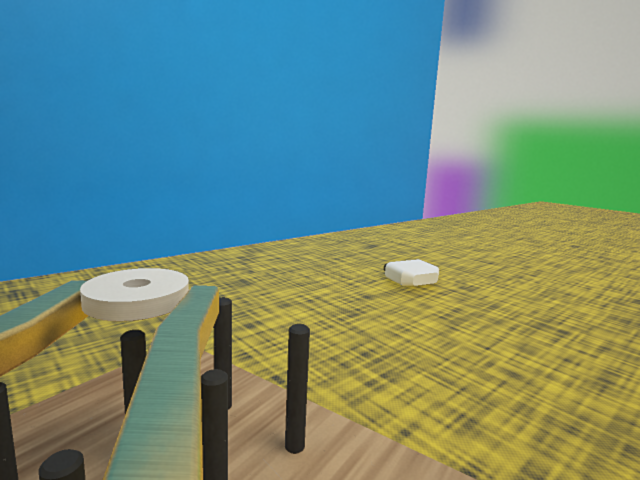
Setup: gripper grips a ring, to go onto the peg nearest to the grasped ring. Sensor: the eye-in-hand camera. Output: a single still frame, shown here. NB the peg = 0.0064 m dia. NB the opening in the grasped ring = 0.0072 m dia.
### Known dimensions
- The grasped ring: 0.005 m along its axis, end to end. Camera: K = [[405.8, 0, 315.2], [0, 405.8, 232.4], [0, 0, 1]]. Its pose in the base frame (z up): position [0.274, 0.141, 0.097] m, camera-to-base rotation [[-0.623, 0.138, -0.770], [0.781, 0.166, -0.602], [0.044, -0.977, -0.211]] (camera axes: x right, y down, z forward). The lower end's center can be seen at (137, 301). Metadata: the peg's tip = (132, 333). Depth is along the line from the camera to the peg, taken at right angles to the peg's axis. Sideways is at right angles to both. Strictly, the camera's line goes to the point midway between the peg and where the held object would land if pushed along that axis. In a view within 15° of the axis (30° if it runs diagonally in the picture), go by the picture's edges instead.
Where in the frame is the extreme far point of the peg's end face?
(132, 329)

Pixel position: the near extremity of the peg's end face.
(132, 337)

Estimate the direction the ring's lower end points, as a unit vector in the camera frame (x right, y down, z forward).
[-0.04, 0.98, 0.21]

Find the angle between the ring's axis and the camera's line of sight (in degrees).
69°

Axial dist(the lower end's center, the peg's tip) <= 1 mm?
No

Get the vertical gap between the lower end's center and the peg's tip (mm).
8 mm

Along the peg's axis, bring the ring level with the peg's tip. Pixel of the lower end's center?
(139, 327)

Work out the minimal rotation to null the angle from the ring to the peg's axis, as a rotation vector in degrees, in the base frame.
[0, 0, 0]

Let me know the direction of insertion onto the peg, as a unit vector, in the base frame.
[0.00, 0.00, -1.00]

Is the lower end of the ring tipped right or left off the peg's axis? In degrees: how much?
0°

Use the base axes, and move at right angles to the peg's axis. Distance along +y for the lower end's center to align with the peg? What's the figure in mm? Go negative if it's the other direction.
+2

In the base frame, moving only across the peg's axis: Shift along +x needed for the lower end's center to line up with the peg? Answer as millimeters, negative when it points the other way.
+3

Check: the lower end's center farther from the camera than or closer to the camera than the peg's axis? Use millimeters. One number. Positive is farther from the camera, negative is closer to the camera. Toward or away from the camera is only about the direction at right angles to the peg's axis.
+3

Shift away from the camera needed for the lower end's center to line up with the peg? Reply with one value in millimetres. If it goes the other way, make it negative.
-3
